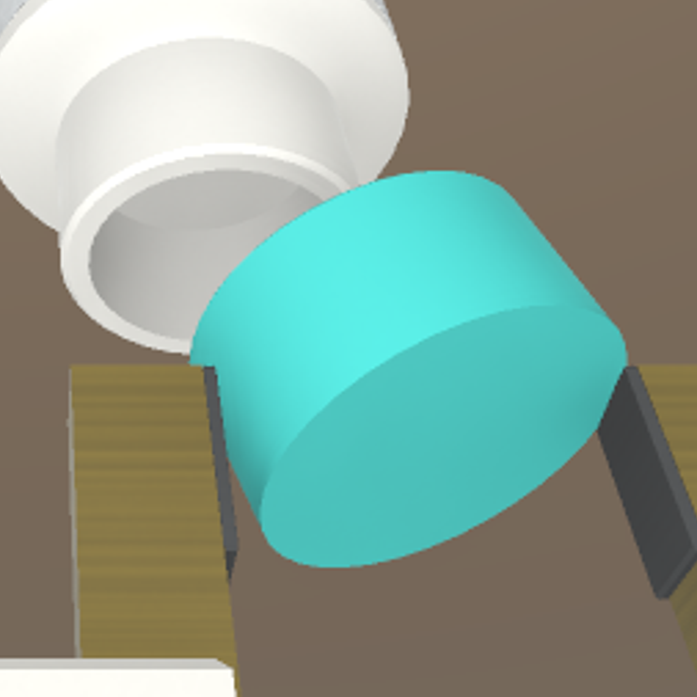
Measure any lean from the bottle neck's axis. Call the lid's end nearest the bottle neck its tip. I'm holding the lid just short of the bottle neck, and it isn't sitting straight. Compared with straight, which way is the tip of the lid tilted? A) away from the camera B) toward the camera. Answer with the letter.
B
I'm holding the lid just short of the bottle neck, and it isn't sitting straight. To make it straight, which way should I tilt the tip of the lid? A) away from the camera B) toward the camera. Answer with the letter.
A
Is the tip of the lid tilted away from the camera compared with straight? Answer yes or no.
no
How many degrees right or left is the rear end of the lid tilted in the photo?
16° right.
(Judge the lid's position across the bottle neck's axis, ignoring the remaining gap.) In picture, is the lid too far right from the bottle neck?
Yes
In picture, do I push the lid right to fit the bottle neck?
No
